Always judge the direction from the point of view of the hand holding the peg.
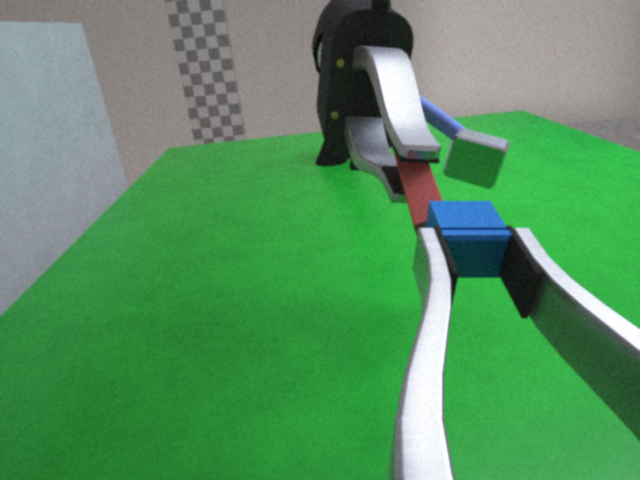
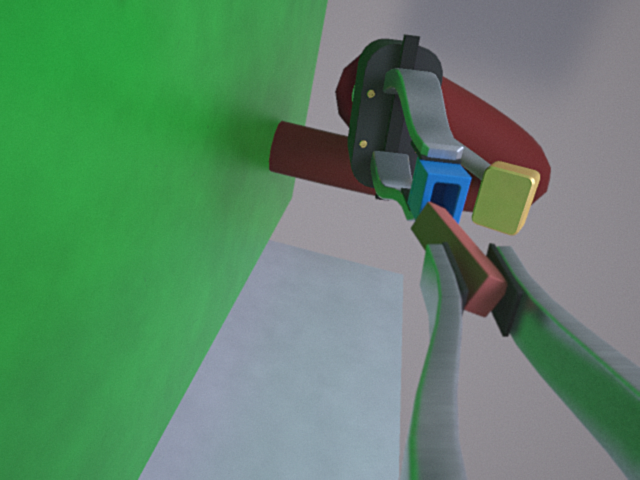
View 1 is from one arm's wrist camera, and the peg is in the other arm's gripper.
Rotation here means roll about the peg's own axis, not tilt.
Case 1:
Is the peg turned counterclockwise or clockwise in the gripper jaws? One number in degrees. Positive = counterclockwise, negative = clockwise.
-26
